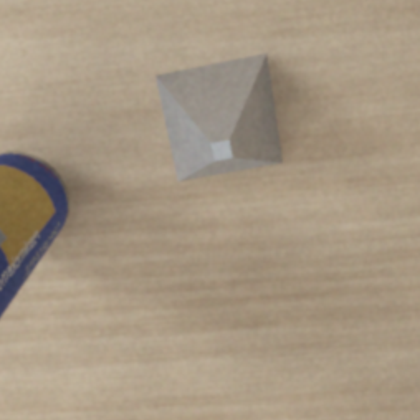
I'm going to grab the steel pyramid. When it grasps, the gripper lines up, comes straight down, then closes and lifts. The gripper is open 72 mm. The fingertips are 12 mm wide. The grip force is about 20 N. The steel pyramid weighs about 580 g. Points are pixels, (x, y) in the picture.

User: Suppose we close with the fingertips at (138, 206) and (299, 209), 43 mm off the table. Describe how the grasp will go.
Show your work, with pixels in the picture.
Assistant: Way in: clear.
Between the pads: nothing. They close 11 mm to the side of it.
Answer: The fingers miss it, and close on air.
